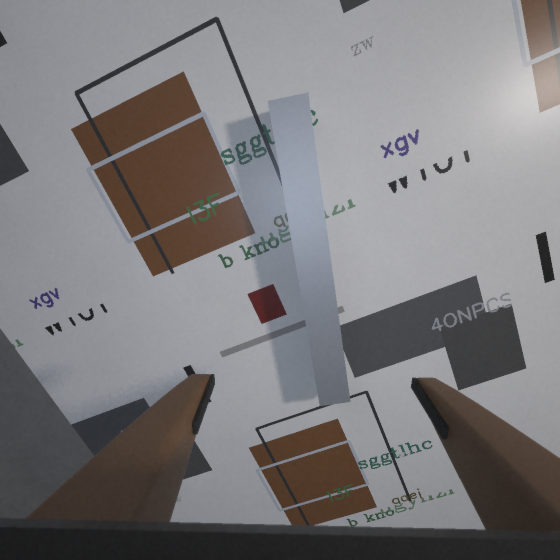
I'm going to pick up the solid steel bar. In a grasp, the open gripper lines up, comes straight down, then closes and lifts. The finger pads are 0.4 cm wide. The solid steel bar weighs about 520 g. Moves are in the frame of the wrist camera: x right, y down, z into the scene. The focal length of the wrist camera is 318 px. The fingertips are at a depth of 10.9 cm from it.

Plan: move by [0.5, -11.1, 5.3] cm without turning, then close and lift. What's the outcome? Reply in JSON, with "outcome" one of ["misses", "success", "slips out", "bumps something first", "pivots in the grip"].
{"outcome": "pivots in the grip"}

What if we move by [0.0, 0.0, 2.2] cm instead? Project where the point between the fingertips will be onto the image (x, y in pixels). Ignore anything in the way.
[307, 363]

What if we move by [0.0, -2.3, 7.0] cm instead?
[299, 300]

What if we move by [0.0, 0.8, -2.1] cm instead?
[320, 434]

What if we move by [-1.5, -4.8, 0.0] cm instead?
[269, 239]
